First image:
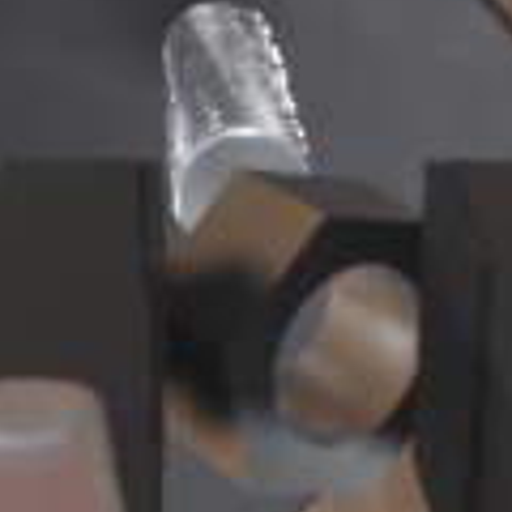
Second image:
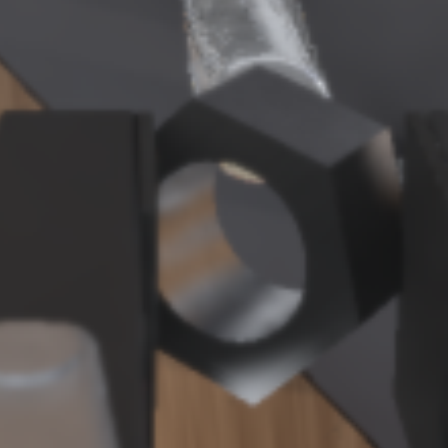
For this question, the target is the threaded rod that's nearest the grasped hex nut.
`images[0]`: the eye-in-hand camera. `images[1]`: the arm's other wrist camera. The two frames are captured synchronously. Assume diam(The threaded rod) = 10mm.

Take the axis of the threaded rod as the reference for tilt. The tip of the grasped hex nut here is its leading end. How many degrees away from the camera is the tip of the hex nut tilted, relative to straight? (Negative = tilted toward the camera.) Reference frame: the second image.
10.6°
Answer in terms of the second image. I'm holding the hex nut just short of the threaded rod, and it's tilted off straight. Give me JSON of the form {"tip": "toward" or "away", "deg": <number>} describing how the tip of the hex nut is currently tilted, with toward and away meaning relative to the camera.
{"tip": "away", "deg": 10.6}
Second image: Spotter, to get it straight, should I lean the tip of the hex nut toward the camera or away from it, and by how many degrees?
Toward the camera, 10.6°
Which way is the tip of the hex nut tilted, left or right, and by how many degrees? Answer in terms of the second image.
Right, 30.8 degrees
